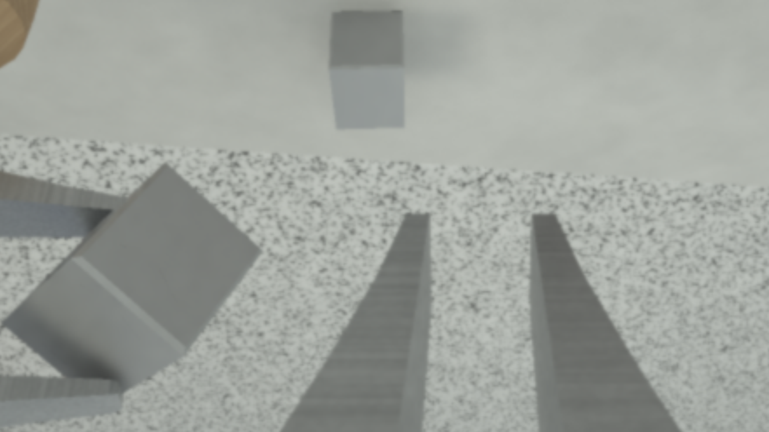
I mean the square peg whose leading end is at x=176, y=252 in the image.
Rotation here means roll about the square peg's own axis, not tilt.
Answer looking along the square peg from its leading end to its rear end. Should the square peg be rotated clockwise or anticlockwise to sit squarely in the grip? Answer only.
anticlockwise
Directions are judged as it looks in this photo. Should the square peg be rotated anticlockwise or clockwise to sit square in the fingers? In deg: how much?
anticlockwise, 30.1°
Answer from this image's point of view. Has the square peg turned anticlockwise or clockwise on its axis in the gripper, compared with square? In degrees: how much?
clockwise, 30.1°
